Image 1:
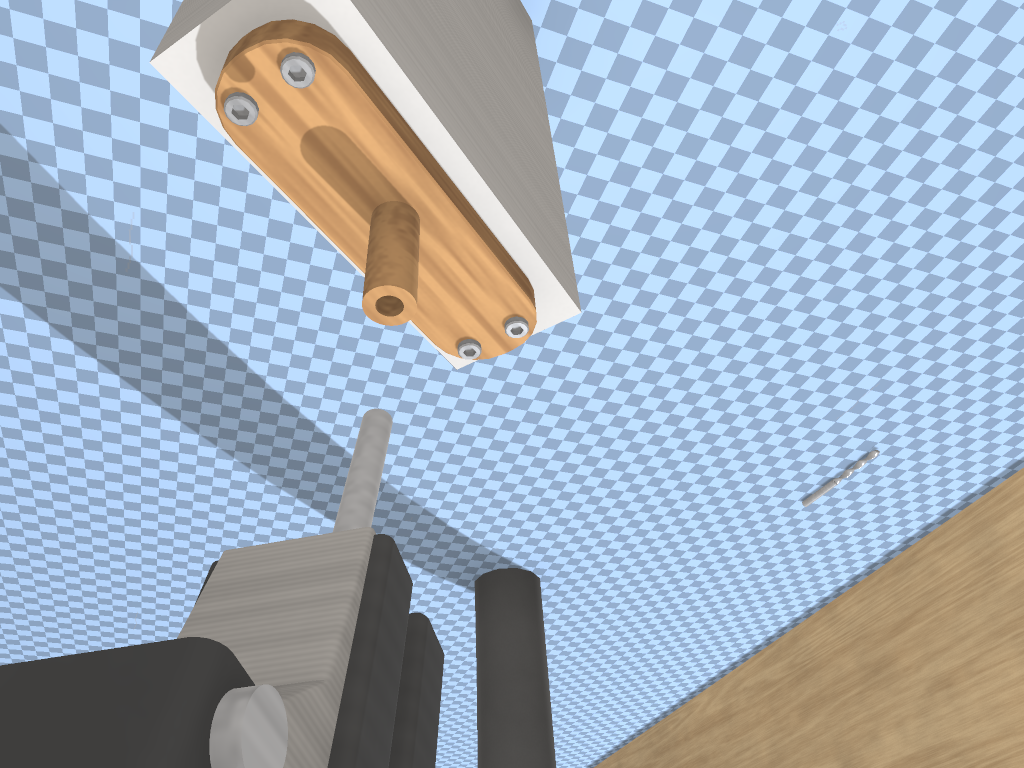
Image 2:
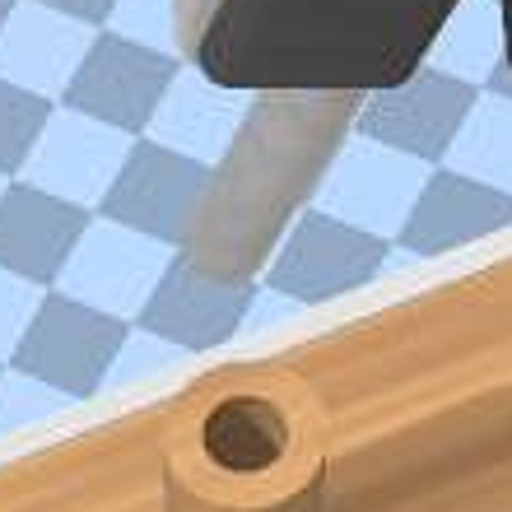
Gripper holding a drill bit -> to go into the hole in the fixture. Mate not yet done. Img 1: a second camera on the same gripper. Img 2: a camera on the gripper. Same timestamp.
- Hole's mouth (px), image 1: [389, 306]
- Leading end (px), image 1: [378, 418]
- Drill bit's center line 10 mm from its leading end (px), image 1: [365, 471]
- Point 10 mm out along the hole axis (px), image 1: [385, 357]
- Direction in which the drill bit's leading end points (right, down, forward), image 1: [0.00, -0.57, 0.82]
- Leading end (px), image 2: [222, 247]
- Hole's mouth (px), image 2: [245, 433]
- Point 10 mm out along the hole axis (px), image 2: [247, 350]
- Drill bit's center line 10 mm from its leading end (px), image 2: [286, 137]
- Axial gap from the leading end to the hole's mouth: 19.3 mm
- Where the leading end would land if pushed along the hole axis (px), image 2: [219, 418]
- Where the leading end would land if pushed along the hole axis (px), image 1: [386, 313]
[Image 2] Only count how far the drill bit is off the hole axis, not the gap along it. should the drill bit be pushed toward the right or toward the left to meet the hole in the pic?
toward the right
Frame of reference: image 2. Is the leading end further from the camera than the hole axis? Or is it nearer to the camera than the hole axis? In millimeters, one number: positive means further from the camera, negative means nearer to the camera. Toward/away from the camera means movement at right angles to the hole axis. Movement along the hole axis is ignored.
0.8
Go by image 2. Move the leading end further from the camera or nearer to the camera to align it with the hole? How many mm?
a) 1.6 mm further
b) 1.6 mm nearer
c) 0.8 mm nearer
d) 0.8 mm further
c
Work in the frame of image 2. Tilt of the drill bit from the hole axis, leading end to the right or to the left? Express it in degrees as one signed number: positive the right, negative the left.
-14
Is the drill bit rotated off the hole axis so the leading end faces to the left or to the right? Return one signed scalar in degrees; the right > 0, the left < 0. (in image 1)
5
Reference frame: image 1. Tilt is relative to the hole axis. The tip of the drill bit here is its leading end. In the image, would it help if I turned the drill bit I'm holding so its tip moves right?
No
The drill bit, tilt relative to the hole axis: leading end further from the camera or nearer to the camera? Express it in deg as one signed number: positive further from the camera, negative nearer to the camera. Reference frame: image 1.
13
